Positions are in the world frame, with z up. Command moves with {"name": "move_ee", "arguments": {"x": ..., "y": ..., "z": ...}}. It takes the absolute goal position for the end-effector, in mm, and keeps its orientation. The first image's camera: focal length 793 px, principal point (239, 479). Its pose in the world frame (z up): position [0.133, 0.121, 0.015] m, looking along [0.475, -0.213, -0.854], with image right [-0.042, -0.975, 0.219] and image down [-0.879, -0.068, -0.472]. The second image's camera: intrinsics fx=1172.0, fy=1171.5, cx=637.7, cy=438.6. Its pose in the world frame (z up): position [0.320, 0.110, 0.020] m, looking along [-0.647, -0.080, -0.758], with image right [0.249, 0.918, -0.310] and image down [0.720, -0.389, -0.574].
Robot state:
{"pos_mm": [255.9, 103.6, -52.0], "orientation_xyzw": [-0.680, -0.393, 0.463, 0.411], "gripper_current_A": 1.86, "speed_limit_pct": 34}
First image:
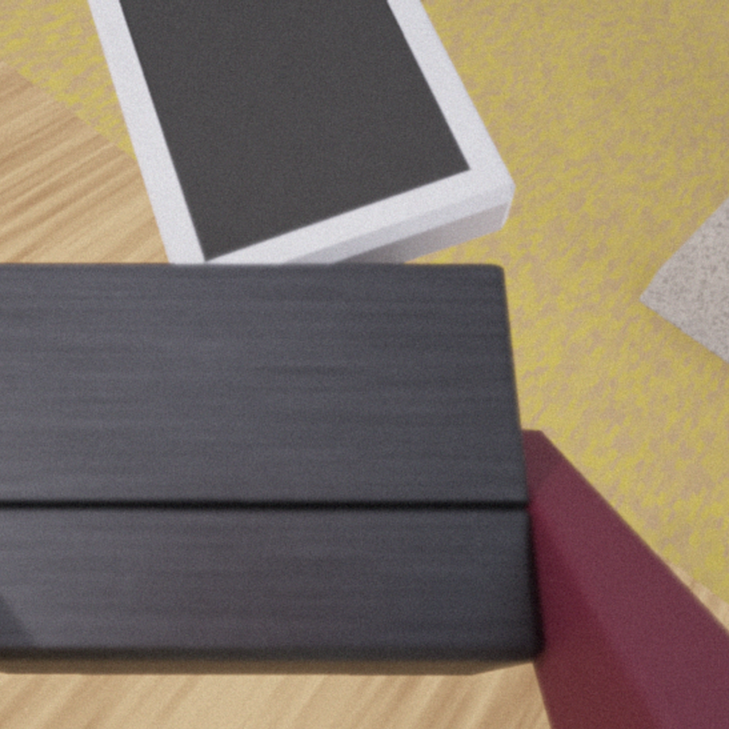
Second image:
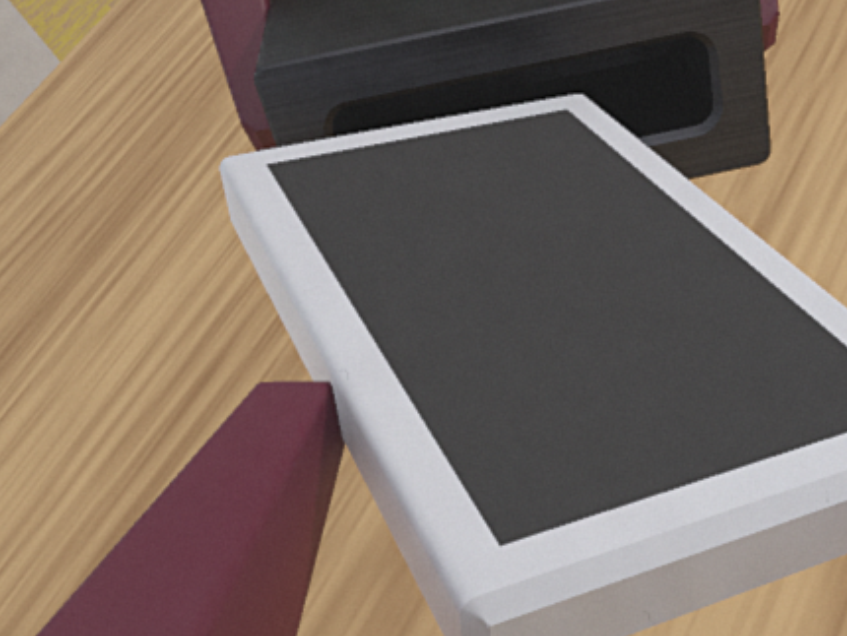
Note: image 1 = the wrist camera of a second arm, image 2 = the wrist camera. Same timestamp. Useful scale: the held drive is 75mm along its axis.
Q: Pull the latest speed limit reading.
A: 34%

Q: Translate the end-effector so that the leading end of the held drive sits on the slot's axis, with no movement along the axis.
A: {"name": "move_ee", "arguments": {"x": 256.8, "y": 116.9, "z": -56.2}}

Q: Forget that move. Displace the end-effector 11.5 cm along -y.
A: {"name": "move_ee", "arguments": {"x": 255.9, "y": -11.4, "z": -52.0}}
